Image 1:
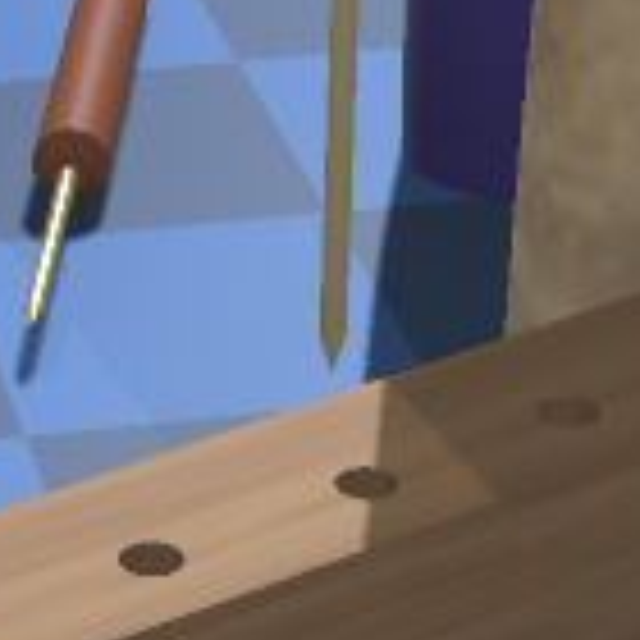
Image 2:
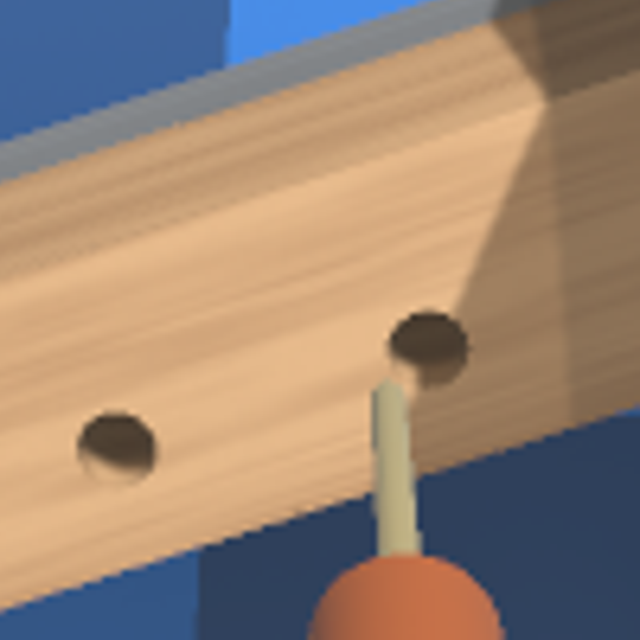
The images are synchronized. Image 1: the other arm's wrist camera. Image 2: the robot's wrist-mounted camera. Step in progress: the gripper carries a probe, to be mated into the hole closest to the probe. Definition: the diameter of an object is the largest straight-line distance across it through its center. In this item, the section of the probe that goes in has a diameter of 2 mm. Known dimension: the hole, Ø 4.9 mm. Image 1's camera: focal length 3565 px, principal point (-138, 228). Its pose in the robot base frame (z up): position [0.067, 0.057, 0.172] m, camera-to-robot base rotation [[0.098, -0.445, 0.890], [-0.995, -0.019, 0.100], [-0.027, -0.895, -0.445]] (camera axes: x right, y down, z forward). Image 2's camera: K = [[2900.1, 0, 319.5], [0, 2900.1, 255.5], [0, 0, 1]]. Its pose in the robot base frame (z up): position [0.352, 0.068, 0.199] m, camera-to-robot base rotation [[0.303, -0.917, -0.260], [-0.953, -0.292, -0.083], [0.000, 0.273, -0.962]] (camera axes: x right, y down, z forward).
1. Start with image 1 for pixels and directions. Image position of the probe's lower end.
(331, 370)
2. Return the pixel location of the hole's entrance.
(366, 483)
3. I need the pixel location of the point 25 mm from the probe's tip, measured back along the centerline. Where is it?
(342, 65)
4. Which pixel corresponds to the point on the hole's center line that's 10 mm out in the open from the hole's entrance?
(371, 368)
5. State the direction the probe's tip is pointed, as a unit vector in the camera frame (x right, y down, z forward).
[0.03, 0.90, 0.44]
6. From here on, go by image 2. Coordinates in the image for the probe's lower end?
(386, 381)
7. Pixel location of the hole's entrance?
(428, 350)
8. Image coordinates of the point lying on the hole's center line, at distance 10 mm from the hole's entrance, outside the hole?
(434, 403)
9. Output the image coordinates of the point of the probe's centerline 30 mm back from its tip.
(400, 582)
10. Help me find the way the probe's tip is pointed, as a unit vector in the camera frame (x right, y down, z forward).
[0.00, -0.27, 0.96]
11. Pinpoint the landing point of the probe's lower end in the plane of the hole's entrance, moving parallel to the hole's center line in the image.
(383, 331)
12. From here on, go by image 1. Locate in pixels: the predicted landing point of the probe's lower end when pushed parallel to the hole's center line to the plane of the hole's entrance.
(327, 480)
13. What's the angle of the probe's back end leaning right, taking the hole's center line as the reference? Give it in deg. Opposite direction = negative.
0
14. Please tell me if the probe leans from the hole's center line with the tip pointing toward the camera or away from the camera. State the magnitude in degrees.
0 degrees
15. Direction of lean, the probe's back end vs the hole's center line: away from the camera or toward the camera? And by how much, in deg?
0 degrees
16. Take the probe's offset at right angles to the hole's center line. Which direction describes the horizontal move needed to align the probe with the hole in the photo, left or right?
Right
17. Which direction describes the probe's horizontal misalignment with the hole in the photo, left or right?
Left
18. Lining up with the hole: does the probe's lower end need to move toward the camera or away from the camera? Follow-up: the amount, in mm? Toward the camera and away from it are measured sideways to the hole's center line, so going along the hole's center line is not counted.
Toward, 0.2 mm
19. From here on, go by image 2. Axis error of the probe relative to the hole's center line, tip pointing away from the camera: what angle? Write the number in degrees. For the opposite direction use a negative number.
0
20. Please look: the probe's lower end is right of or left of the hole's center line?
Left
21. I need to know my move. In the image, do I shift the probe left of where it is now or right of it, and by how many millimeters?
Right of it, 2.6 mm
